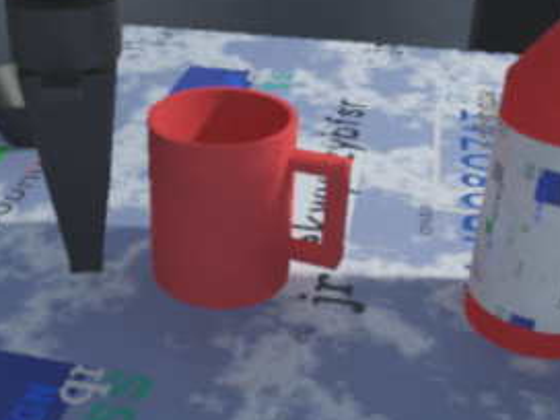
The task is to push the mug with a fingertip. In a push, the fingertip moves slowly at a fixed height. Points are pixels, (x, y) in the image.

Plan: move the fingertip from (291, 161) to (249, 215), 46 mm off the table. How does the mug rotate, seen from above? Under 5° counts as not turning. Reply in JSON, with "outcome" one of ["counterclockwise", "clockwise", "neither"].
{"outcome": "clockwise"}

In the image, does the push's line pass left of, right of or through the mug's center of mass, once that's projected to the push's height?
Right of it

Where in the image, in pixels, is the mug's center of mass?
(232, 207)
